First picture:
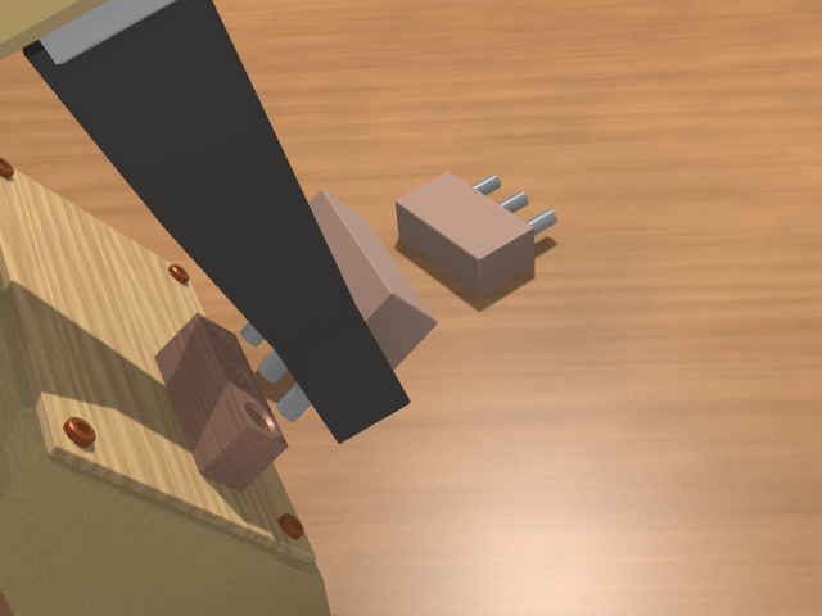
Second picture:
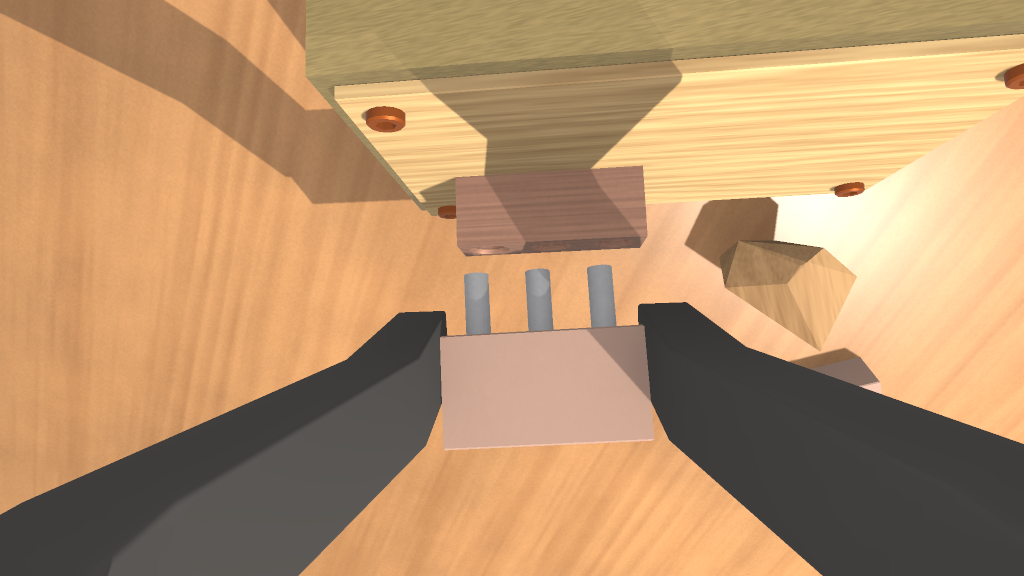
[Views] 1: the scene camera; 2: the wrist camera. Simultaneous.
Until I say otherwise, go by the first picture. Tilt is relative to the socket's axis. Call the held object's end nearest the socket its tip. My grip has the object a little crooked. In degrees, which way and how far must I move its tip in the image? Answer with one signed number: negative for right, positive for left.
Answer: 2°

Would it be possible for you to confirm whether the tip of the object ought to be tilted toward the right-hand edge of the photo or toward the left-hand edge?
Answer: It ought to be tilted toward the left-hand edge.

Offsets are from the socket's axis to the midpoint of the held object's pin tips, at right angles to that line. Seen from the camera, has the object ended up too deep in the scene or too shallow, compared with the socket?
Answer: Too shallow

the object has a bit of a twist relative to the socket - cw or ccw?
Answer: cw

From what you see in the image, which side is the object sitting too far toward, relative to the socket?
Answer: The right

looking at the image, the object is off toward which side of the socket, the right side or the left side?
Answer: the right side

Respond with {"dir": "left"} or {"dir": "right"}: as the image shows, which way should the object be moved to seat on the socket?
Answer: {"dir": "left"}
